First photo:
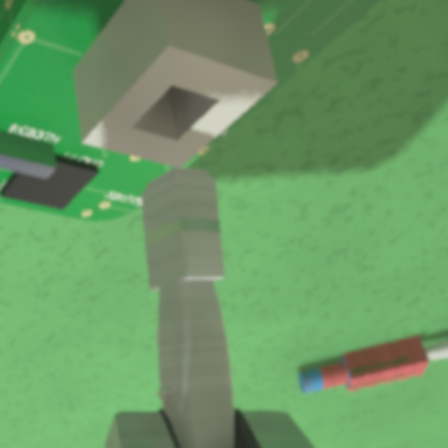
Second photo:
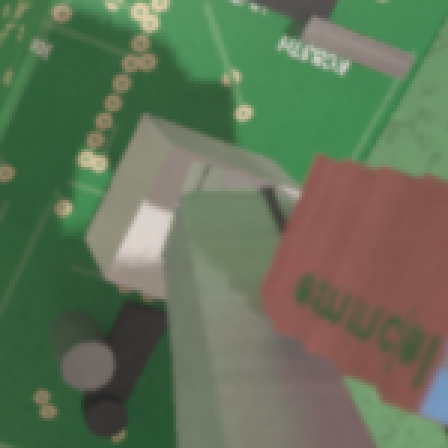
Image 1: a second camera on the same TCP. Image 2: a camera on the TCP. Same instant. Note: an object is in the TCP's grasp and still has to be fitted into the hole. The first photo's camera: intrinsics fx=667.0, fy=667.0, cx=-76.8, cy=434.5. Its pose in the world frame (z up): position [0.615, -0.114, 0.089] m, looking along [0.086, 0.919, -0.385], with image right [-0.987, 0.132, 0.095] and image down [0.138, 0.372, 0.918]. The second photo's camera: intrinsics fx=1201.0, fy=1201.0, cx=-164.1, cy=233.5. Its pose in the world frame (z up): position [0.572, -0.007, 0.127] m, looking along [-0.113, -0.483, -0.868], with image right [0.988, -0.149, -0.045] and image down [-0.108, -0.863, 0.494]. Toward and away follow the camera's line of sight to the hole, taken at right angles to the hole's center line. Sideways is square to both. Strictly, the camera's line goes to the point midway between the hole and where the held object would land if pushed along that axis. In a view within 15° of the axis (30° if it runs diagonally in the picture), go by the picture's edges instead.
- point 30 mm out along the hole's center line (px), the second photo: (344, 421)

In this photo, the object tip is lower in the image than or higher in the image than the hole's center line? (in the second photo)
higher
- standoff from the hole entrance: 3.6 mm
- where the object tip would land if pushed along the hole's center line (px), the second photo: (195, 185)

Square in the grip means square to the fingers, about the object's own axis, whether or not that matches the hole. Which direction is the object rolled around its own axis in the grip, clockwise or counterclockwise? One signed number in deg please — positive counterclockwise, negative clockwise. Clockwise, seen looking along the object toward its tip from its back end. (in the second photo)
-20
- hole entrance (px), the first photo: (174, 114)
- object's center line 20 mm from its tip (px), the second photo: (286, 232)
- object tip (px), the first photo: (176, 176)

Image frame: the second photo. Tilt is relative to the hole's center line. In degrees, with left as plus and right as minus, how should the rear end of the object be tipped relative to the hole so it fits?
-3°

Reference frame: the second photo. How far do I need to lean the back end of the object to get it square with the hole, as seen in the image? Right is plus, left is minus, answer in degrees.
3°
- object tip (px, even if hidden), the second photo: (207, 201)
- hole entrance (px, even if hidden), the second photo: (206, 238)
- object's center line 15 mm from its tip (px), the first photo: (189, 318)
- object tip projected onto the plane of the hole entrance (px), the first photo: (171, 146)

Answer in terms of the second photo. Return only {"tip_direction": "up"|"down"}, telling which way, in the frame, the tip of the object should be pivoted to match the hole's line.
{"tip_direction": "up"}

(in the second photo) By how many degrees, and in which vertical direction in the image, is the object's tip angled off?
15° down

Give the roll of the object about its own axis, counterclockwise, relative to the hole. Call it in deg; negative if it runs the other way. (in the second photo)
1

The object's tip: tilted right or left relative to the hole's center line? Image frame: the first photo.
right

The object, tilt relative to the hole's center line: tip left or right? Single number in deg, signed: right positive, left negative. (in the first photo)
4
